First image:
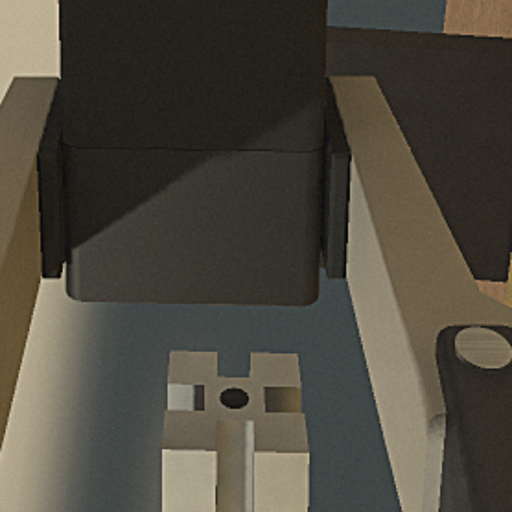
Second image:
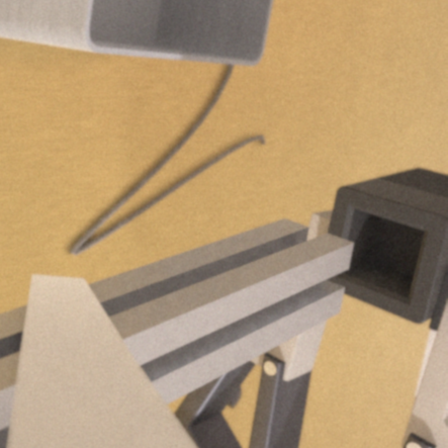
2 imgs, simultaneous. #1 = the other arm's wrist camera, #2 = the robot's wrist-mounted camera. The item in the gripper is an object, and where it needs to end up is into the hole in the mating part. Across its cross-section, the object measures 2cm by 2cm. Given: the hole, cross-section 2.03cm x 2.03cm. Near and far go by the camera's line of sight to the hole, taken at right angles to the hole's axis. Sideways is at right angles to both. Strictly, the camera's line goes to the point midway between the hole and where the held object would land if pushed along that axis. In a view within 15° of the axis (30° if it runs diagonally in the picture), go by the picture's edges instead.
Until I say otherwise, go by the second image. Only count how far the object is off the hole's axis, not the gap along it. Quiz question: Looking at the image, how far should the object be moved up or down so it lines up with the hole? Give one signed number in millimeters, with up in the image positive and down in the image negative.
-4 mm
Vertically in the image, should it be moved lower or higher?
Lower
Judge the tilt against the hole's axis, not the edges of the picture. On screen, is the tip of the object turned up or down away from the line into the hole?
up
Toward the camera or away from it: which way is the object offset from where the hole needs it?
Away
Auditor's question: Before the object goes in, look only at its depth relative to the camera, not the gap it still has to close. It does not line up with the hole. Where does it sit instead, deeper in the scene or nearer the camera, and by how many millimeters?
Deeper in the scene, 5 mm
